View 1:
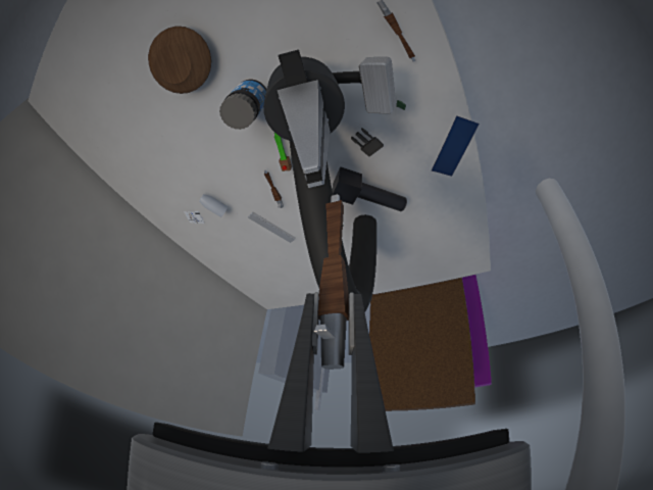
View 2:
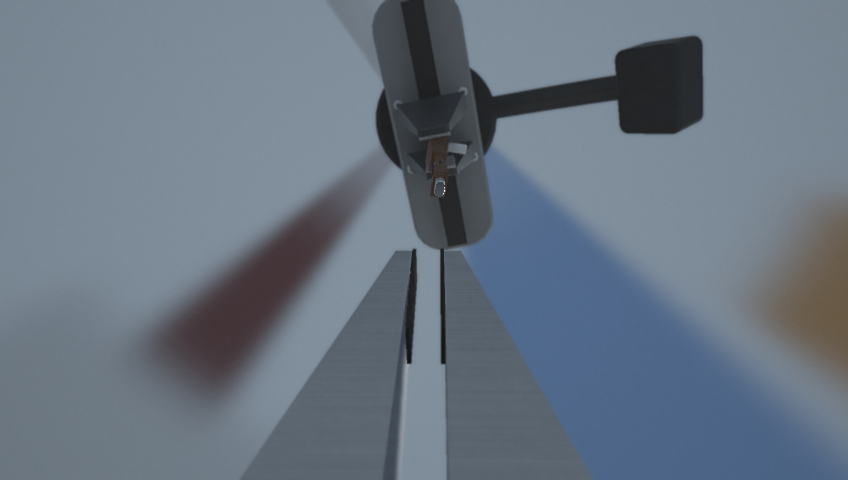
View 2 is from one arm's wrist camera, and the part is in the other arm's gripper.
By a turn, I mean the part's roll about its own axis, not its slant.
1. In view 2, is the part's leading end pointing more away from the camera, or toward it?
toward
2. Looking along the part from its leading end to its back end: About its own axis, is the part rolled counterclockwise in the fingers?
no
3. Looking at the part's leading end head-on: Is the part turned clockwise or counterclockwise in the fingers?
clockwise
